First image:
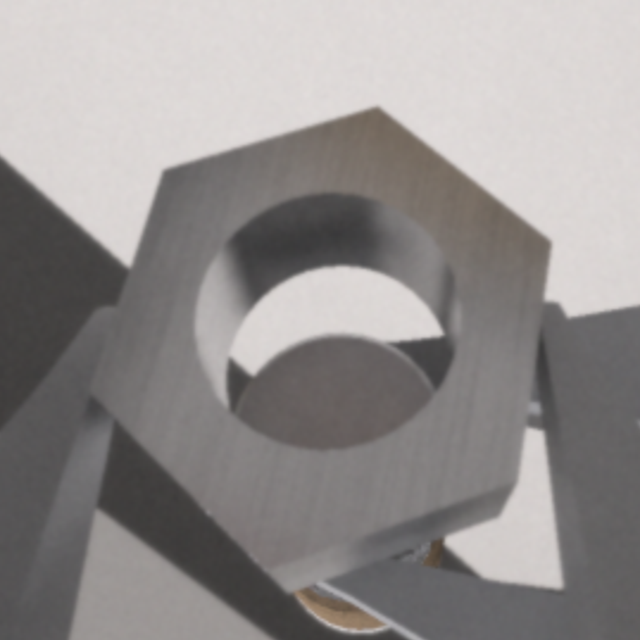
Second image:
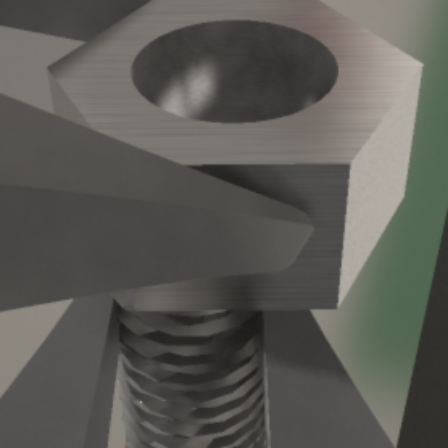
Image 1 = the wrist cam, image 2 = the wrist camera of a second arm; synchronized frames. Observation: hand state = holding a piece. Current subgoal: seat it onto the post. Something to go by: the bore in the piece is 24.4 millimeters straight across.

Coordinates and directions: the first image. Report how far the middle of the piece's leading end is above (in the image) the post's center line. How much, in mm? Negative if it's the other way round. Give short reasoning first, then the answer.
Leading end at (339,373), post at (338,437)
Gap along the axis ≈ 0.1 mm
Pushed straight on, it lands at (339,373)
Its miss has a component of 63.8 px up in the image
Scale that way ≈ 9.48 px/mm
Offset = 63.8 / 9.48 = 6.7 mm
So: 6.7
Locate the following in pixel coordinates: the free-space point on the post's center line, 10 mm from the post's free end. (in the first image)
(333,415)
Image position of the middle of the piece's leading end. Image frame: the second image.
(236,199)
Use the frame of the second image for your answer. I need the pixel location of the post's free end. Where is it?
(185,207)
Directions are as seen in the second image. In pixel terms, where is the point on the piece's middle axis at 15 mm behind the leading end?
(235,104)
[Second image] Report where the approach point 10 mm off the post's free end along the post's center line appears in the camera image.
(182,145)
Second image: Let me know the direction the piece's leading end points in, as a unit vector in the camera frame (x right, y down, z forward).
[0.01, 0.85, 0.53]
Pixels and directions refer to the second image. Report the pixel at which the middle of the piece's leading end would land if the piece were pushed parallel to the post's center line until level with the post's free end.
(236,200)
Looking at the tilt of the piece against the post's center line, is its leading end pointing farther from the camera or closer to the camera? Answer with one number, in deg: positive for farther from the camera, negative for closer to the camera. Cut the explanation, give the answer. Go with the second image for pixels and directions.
0
